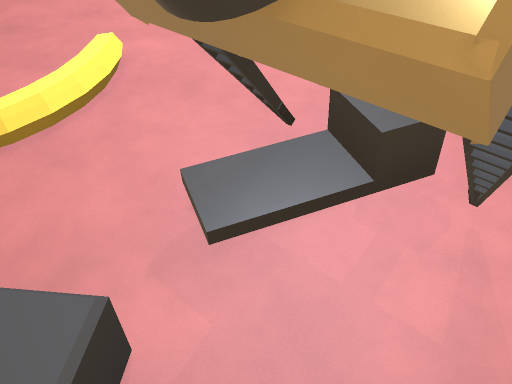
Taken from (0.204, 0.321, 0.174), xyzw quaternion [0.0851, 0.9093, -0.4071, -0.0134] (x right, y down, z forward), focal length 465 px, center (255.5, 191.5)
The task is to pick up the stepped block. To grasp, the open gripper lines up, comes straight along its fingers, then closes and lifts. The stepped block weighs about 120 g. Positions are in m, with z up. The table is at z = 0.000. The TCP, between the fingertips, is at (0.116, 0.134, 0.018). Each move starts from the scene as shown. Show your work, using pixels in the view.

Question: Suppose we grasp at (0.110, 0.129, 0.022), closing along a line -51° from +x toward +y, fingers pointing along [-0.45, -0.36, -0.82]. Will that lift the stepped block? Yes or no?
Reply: Open fingertips: (300, 111) and (479, 184)
Their height above the table: 0.022 m
Way in: clear.
The fingers overlap it by 0.023 m from their tips.
They meet a corner or a slope.
That's too steep for friction to hold.
Answer: No

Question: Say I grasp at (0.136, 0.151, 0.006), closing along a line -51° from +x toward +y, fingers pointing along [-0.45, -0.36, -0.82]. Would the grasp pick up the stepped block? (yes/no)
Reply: Open fingertips: (266, 160) and (442, 248)
Their height above the table: 0.006 m
Way in: a finger hits the stepped block at (256, 157).
Answer: no
